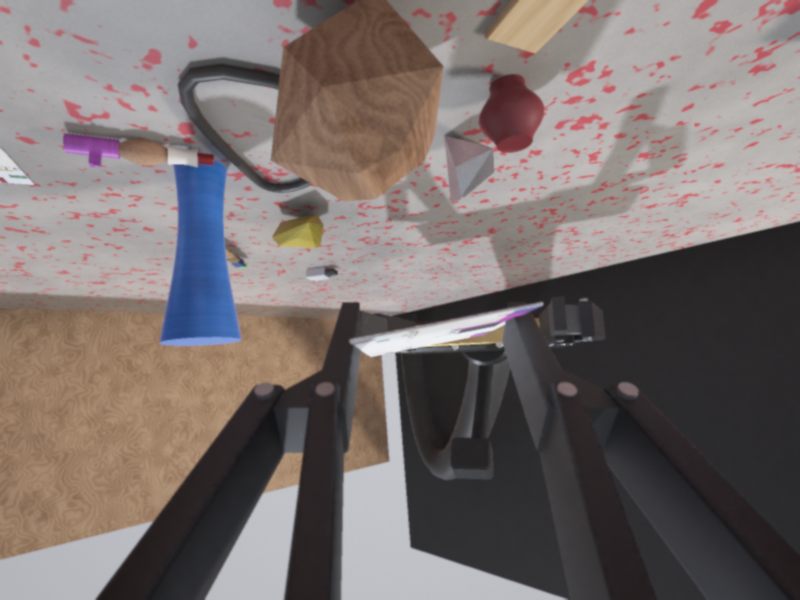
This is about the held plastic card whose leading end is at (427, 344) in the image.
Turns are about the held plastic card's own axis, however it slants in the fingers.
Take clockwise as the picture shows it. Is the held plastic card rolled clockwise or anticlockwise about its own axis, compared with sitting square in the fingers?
Anticlockwise
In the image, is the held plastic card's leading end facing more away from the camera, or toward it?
Away
